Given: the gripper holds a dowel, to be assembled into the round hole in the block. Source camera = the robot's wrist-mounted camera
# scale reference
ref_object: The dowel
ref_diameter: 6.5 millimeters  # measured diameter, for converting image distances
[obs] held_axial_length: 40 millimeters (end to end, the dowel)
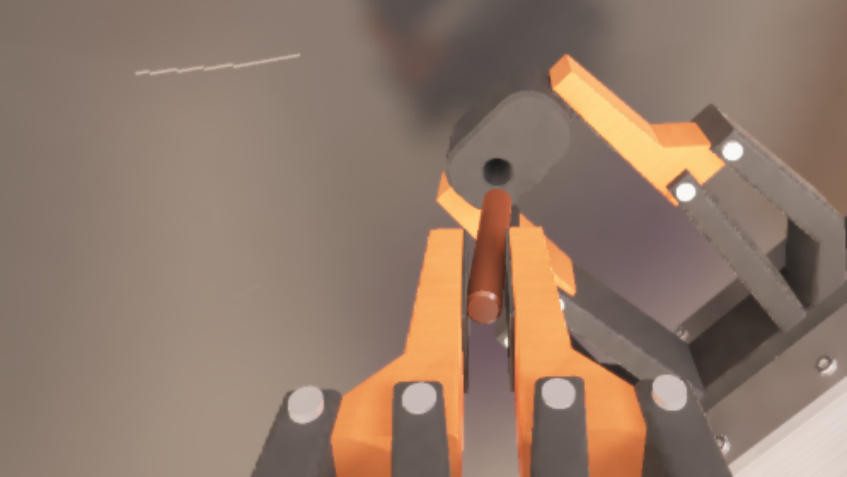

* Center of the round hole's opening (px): (497, 173)
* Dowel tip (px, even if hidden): (497, 200)
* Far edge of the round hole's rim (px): (497, 187)
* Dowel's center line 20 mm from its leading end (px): (491, 248)
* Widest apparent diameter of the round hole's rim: 30 px
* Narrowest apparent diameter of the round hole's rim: 27 px
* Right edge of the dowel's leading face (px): (509, 201)
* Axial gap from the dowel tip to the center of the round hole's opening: 9.6 mm
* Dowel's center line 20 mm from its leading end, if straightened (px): (496, 248)
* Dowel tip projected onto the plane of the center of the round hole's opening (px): (497, 181)

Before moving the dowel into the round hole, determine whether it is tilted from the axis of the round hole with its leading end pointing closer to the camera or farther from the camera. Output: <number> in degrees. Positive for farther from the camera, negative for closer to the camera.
0

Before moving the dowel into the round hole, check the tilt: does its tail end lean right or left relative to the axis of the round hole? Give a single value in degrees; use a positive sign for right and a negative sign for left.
-3

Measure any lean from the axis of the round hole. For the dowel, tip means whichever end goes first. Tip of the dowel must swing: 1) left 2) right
1

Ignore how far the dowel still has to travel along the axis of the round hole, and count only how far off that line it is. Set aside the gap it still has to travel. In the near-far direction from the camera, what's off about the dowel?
It's too far from the camera.
